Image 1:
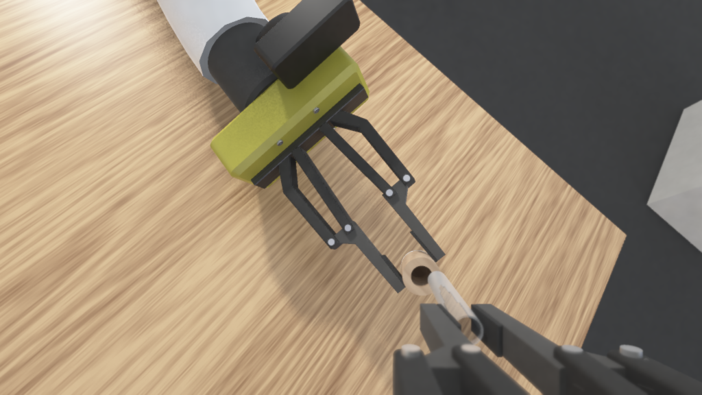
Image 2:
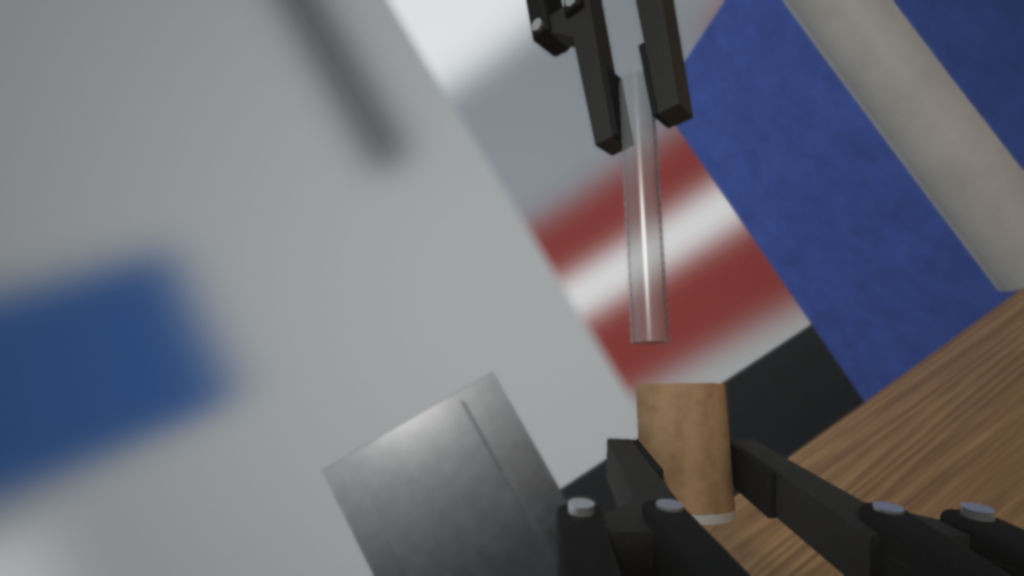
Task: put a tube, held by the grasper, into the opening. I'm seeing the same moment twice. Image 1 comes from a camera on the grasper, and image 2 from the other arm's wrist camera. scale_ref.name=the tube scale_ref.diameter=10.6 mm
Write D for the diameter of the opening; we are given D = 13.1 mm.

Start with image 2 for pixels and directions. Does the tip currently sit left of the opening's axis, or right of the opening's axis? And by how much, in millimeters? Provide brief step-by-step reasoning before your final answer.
Tip at (650, 342), opening at (679, 384)
Gap along the axis ≈ 11.7 mm
Pushed straight in, it lands at (652, 384)
Its miss has a component of 26.7 px left
Scale that way ≈ 3.76 px/mm
Offset = 26.7 / 3.76 = 7.1 mm
So: Left, 7.1 mm

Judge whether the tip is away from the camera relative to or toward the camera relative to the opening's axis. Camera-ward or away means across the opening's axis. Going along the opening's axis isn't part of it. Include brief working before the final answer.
Image 2: tip at (650, 342), opening at (679, 384)
Image 1: tip at (437, 280), opening at (421, 276)
Let g be the gap along the axis, d the offset away from image 2's camera, and s the offset to the right in image 2
s ≈ -7.1 mm
In image 2 it looks 11.7 mm out along the axis: 1.0 g - 0.02 d = 11.7
In image 1 it looks 5.1 mm out along the axis: 0.21 g + 0.98 d + 0.03 s = 5.1
Solving: g = 11.8 mm, d = 2.9 mm
So: Away

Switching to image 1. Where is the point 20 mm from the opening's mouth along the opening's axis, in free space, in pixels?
(424, 283)

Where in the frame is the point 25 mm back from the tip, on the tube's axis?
(443, 290)

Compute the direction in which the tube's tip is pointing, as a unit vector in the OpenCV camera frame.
[0.10, 0.01, 0.99]

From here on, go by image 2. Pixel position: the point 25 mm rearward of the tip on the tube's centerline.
(645, 258)

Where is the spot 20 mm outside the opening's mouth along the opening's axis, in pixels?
(674, 311)

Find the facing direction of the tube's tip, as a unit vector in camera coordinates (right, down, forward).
[0.00, 0.98, -0.20]

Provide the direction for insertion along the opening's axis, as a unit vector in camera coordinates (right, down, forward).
[0.00, 0.98, -0.20]

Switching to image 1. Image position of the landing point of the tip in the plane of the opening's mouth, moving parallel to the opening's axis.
(434, 276)
